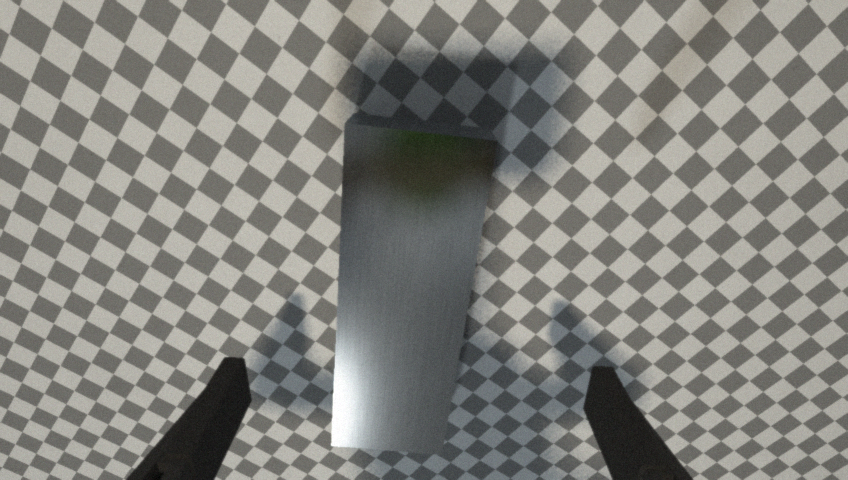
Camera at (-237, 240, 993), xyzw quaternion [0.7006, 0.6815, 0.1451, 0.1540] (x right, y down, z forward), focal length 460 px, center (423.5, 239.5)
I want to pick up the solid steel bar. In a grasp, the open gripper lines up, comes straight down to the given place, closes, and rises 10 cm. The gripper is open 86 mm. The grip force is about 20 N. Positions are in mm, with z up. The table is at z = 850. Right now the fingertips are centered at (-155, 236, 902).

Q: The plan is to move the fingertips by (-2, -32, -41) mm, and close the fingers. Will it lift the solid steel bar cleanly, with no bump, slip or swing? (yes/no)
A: no

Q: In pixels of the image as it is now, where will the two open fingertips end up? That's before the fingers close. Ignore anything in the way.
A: (196, 292) and (454, 299)

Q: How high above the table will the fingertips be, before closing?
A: 11 mm

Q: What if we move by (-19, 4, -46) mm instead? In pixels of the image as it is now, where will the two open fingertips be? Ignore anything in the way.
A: (301, 237) and (562, 244)

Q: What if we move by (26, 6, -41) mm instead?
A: (320, 356) and (559, 361)
